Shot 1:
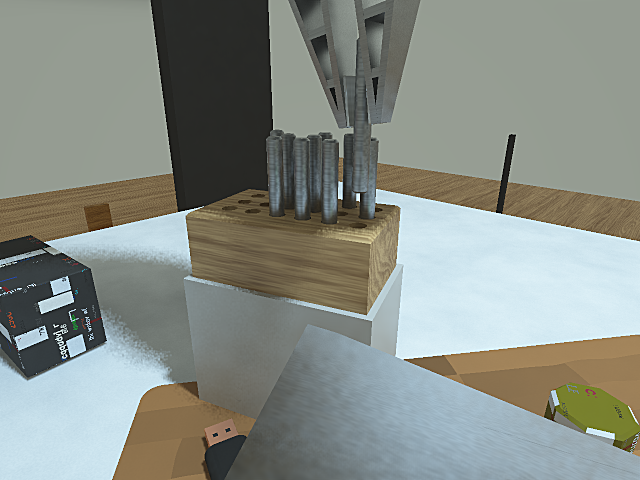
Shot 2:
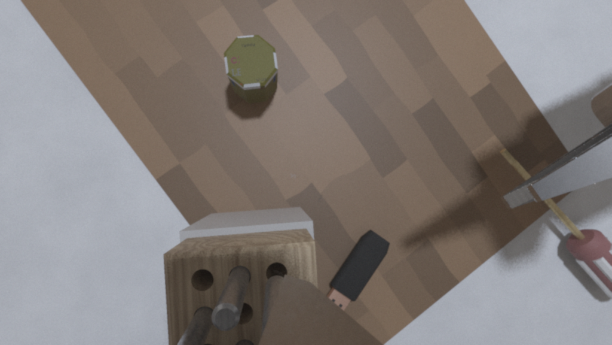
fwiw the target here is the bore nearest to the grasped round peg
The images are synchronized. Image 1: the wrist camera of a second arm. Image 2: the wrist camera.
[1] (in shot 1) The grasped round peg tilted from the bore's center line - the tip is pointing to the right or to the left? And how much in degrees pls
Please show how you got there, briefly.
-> Tip at (359, 192)
30 mm back along its center line: (363, 103)
If it were straight, that would be at (363, 103)
The difference has a component of 0.3 px to the right
At about 3.04 px/mm, that's 0.3 / 3.04 = 0.1 mm
Its back end leans asin(0.1 / 30) = 0° that way
=> 0°
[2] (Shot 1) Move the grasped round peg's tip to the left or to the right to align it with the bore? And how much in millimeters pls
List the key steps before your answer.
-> Tip at (359, 192), bore at (358, 225)
Gap along the axis ≈ 12.6 mm
Pushed straight in, it lands at (358, 225)
Its miss has a component of 0.5 px to the right
Scale that way ≈ 2.72 px/mm
Offset = 0.5 / 2.72 = 0.2 mm
=> 0.2 mm left
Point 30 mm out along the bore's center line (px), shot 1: (361, 142)
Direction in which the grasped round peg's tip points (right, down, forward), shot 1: [-0.01, 0.93, 0.36]
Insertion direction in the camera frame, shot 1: [0.00, 0.93, 0.36]
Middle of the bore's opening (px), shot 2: (276, 273)
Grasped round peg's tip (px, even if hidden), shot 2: (276, 285)
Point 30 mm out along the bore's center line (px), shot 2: (277, 312)
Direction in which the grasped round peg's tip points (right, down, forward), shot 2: [-0.10, 0.02, 1.00]
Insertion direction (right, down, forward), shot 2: [-0.10, 0.02, 1.00]
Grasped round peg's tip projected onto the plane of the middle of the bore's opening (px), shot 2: (276, 272)
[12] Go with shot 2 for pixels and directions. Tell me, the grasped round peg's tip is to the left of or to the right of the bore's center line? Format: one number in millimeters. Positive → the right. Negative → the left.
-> -0.1
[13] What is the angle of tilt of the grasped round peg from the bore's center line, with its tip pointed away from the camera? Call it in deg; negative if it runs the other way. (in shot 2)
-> 0
